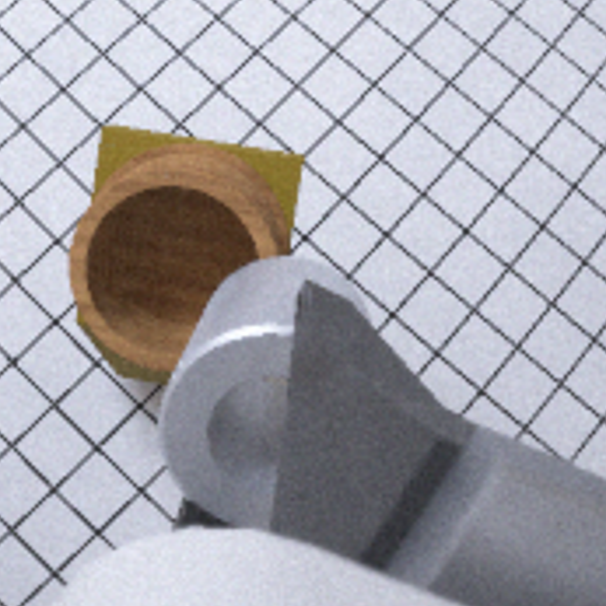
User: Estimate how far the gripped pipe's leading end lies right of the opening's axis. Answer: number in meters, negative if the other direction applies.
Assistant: 0.027
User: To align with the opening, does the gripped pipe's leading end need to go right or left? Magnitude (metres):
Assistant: Left, 0.027 m
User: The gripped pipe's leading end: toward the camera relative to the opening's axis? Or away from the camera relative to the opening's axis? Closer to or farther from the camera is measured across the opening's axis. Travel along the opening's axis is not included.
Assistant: Away
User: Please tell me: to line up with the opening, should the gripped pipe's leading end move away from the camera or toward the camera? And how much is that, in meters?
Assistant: Toward, 0.008 m
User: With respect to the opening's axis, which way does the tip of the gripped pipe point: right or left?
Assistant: Right
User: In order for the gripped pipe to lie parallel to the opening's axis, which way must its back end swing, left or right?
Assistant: Right
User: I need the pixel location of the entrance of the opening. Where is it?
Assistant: (172, 272)
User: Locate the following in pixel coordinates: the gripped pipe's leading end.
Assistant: (286, 339)
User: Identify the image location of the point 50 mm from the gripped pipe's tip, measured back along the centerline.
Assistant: (275, 417)
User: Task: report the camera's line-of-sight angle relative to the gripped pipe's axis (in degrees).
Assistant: 16°
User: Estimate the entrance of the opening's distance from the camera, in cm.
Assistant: 22.4 cm
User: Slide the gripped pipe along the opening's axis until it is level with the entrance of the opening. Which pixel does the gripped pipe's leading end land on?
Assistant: (286, 335)
